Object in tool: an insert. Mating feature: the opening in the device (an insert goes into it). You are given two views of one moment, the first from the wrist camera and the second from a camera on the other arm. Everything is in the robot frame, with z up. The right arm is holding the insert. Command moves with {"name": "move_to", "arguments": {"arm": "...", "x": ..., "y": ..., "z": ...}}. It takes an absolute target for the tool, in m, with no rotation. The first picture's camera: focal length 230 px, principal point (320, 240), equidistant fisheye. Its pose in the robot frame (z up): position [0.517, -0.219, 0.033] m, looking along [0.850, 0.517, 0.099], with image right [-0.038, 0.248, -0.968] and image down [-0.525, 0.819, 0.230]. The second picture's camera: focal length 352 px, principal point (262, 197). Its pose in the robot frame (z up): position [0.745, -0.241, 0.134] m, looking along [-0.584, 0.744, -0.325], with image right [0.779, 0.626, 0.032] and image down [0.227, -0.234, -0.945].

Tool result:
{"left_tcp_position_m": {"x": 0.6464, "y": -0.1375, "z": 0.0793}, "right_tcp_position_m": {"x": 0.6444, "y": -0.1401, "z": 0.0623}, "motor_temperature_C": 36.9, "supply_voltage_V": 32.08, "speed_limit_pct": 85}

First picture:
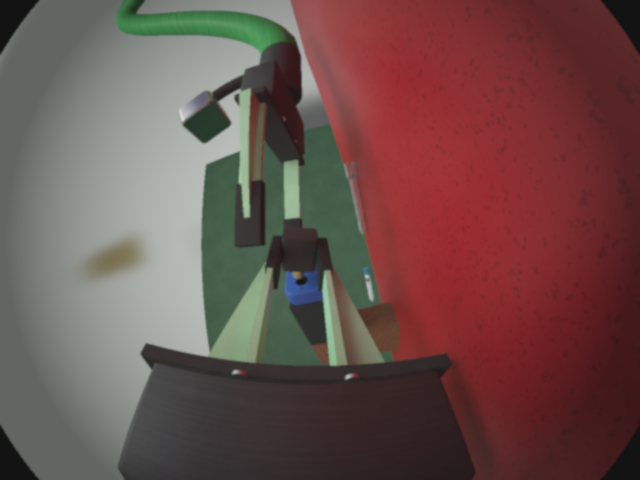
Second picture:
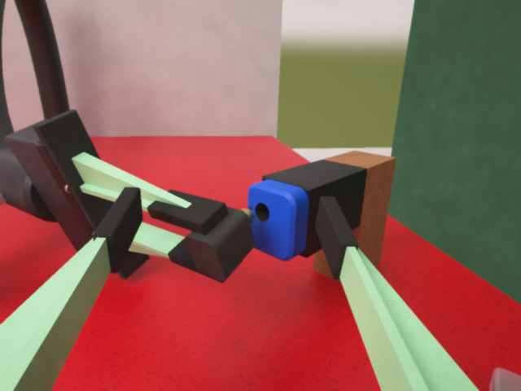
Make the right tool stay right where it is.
{"name": "move_to", "arguments": {"arm": "right", "x": 0.6444, "y": -0.1401, "z": 0.0623}}
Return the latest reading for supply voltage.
32.08 V
